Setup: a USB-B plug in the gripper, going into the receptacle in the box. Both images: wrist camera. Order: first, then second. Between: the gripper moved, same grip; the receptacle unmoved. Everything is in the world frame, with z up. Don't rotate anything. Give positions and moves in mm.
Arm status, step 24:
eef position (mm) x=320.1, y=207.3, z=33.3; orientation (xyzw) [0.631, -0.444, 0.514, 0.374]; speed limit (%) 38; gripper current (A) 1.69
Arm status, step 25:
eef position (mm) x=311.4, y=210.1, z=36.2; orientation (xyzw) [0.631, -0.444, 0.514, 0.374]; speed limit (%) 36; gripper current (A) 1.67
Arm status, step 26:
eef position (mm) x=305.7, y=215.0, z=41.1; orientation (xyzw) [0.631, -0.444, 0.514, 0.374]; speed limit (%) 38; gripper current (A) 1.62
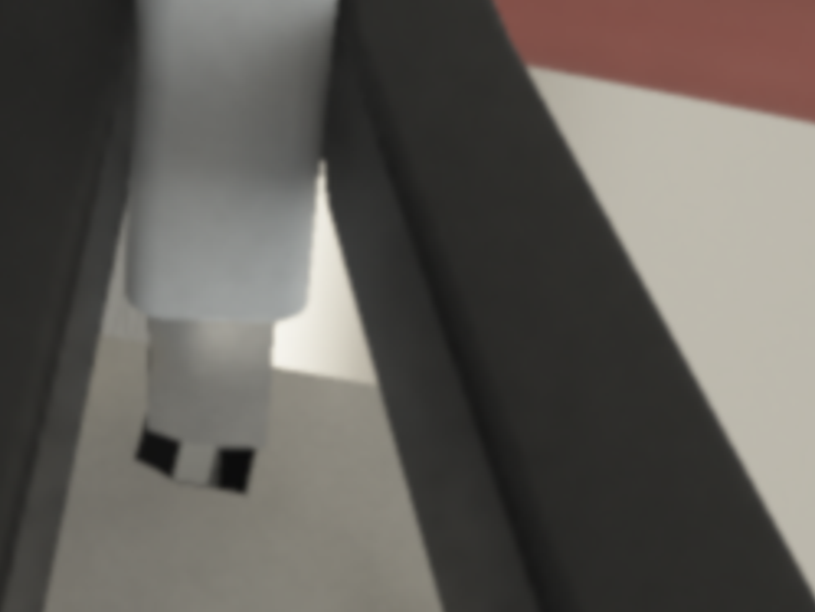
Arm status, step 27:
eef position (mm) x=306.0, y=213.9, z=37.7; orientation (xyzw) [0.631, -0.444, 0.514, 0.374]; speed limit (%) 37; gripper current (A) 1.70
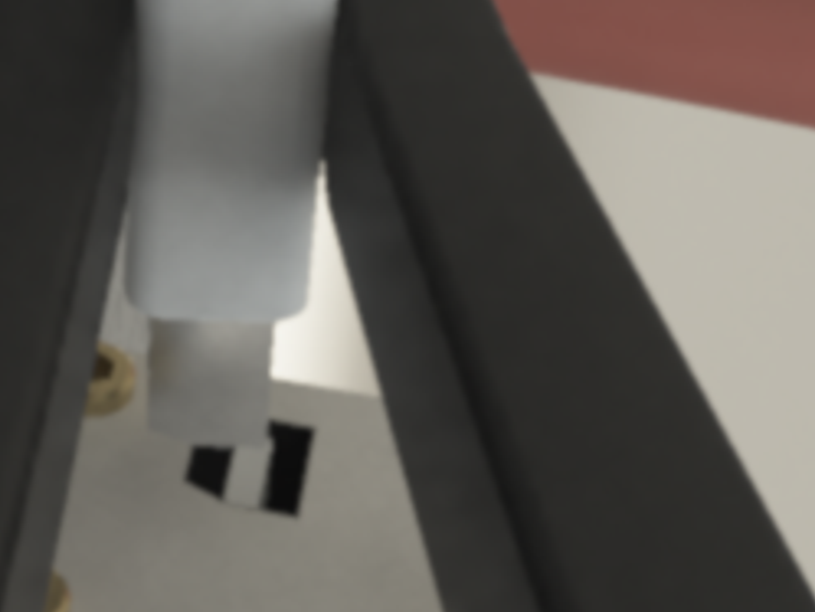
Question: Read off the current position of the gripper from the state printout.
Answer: x=306.0, y=213.9, z=37.7
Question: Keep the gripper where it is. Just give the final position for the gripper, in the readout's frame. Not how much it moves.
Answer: x=306.0, y=213.9, z=37.7
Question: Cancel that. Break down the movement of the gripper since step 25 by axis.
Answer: x=-5.4, y=3.8, z=1.5
